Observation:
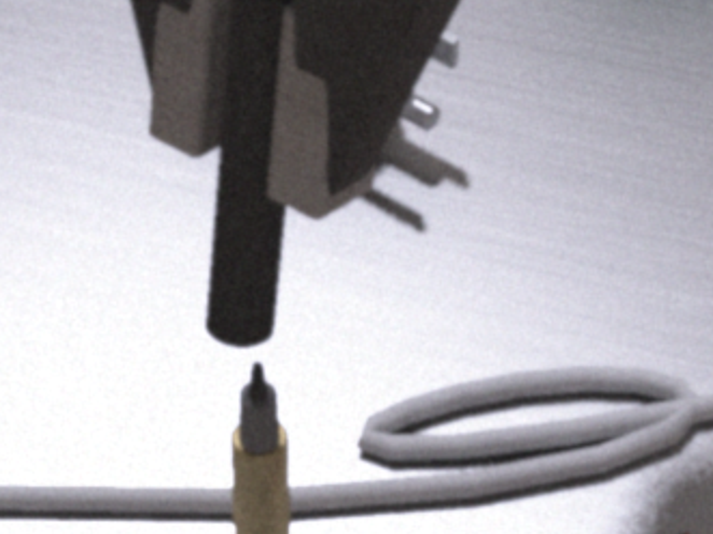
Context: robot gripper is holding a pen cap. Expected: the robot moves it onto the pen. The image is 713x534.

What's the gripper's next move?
Tilt the pen cap's rear end 5.8° left and 14.6° towards the camera, pivoting on its bottom. Move the pen cap 2.4 mm right and 3.6 mm away from the camera. Then slide it straight on.
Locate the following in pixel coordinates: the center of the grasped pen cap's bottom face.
(239, 329)
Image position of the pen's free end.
(257, 365)
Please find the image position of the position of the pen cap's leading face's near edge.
(241, 349)
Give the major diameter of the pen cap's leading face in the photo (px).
70
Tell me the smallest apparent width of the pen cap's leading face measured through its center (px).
40
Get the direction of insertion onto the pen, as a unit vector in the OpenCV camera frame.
[0.00, 0.71, 0.70]
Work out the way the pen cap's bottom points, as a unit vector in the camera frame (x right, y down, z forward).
[-0.09, 0.87, 0.49]
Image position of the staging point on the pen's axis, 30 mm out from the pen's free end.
(253, 227)
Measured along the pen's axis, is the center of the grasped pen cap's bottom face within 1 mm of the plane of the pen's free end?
no
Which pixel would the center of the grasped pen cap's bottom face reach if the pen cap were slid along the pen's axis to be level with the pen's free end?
(241, 385)
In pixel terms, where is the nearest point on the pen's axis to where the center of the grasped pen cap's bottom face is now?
(255, 309)
